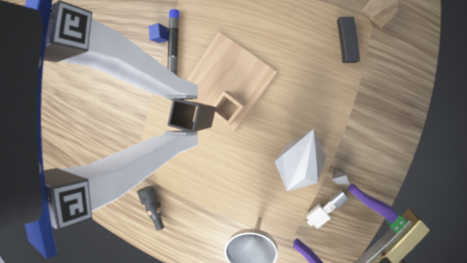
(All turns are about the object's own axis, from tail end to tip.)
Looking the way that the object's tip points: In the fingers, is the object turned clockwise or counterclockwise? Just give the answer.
clockwise
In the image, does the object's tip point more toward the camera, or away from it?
away
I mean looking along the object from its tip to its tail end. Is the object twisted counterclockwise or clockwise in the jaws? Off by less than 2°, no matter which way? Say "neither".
counterclockwise
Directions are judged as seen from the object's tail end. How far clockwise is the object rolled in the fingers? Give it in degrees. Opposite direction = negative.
14
